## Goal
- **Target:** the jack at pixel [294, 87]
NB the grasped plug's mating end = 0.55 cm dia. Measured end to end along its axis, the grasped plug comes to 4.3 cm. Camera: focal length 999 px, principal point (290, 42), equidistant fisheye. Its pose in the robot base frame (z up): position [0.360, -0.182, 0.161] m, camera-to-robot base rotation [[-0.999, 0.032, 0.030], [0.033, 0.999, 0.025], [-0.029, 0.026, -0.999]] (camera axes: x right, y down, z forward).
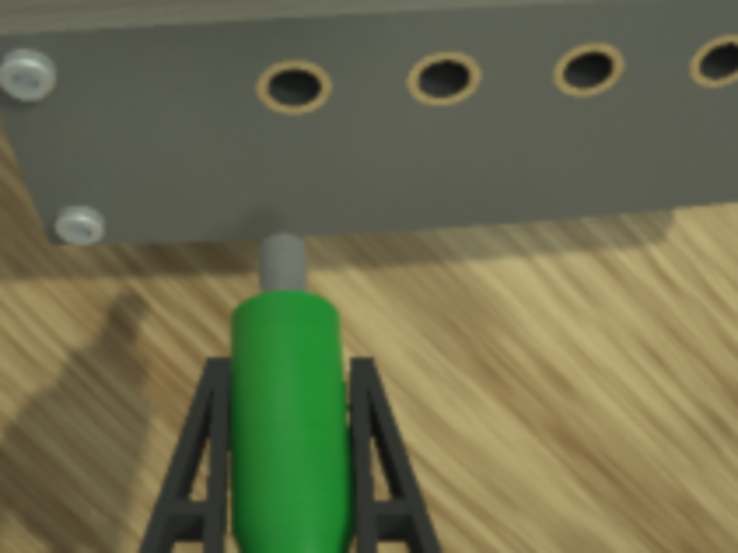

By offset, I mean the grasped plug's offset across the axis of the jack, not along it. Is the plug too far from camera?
Yes
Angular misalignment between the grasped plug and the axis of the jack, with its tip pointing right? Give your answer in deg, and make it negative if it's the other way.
-1
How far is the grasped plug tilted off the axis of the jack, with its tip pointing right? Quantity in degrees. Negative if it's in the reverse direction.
-1
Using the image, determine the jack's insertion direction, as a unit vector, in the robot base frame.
[0.02, -0.66, -0.75]
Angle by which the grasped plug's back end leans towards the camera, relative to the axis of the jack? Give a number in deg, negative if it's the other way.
+1
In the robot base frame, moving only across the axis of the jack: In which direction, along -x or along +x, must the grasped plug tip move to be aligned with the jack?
-x
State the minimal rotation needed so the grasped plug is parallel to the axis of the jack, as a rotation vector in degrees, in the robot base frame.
[-1, 1, -1]
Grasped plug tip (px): (281, 242)
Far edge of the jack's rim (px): (294, 106)
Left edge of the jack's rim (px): (267, 88)
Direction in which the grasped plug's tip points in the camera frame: [-0.04, -0.66, 0.75]
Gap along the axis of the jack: 8.7 mm
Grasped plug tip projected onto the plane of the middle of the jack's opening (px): (281, 186)
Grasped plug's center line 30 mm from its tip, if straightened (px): (285, 477)
